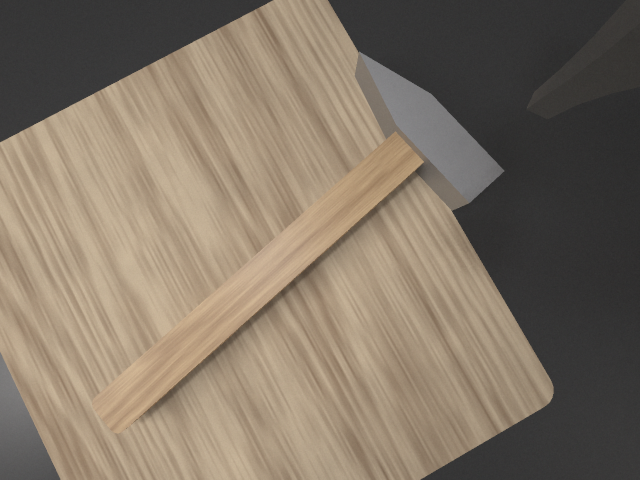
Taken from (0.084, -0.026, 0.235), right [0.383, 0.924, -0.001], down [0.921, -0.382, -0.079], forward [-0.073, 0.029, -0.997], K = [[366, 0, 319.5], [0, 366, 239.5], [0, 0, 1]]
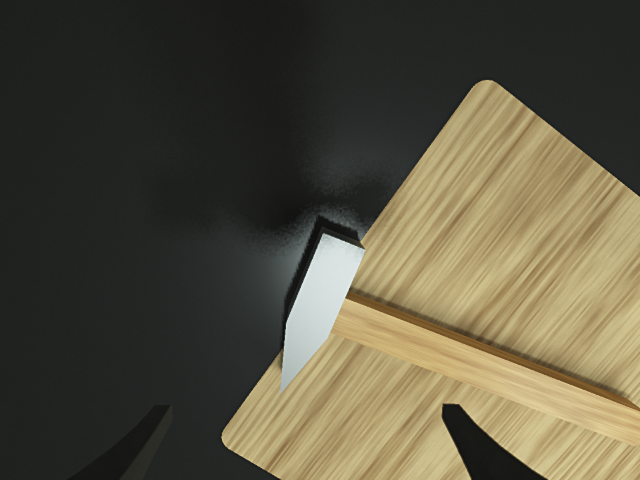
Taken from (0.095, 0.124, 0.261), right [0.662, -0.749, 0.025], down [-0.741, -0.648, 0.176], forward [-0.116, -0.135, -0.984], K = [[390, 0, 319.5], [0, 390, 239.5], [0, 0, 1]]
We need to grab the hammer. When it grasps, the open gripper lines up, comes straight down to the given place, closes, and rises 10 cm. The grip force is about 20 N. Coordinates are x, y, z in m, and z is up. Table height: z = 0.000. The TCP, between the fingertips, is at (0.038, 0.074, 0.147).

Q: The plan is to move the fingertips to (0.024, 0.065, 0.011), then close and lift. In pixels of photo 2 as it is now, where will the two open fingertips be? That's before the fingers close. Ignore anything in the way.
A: (242, 309) and (371, 310)

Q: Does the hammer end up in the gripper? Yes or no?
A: No
